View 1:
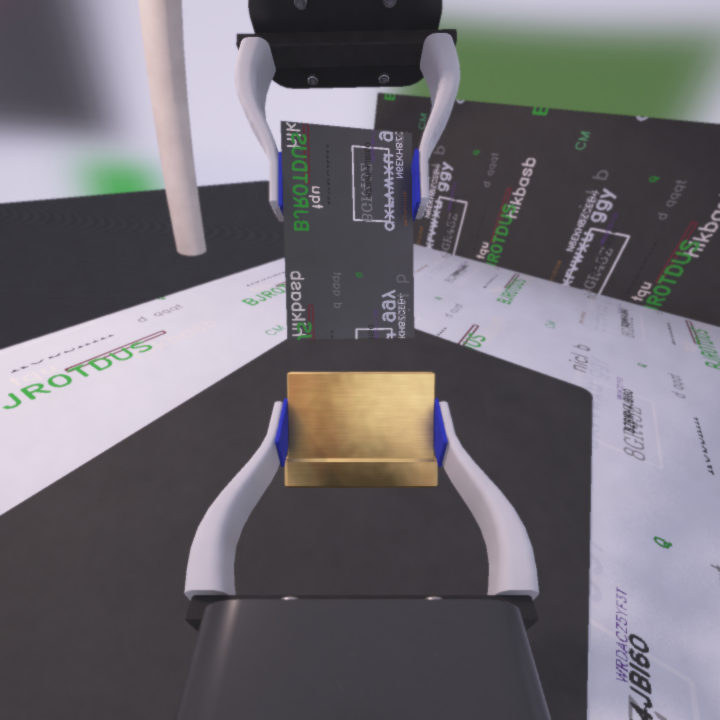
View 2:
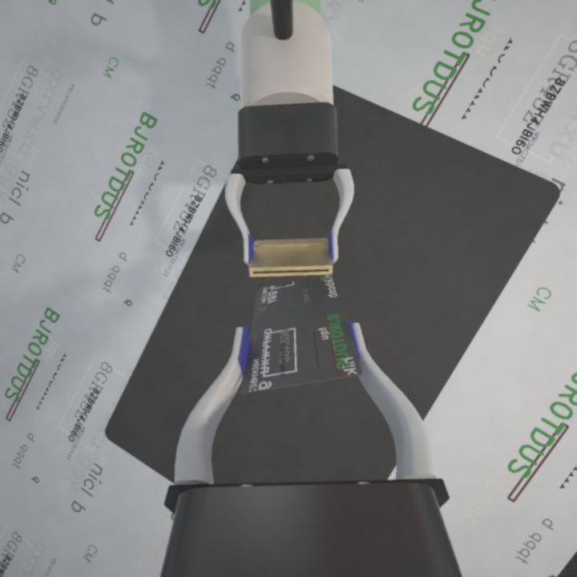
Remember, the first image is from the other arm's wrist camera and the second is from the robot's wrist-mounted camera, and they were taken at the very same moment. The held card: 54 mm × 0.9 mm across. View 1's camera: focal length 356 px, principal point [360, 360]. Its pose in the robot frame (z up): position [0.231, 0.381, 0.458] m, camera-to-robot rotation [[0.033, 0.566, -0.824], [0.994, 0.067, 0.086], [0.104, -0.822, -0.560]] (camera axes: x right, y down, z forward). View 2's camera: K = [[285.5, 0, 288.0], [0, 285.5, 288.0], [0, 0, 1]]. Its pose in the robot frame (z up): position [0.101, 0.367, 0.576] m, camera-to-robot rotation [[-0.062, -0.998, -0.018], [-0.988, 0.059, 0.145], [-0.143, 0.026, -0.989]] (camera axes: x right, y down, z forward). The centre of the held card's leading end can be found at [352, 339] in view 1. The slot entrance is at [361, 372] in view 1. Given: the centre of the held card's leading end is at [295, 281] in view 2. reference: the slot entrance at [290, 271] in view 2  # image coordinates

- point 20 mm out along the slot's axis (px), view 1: [361, 324]
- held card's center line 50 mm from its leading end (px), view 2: [297, 329]
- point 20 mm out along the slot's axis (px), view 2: [290, 286]
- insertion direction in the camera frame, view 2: [0.02, -0.54, 0.84]
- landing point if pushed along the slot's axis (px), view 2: [295, 271]
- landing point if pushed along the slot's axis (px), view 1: [352, 372]
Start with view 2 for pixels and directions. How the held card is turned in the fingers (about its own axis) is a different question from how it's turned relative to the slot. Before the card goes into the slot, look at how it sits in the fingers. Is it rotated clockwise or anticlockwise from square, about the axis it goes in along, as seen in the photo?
It's rotated anticlockwise from square.
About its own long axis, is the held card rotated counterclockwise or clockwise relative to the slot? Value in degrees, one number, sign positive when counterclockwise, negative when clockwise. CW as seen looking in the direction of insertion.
11.0
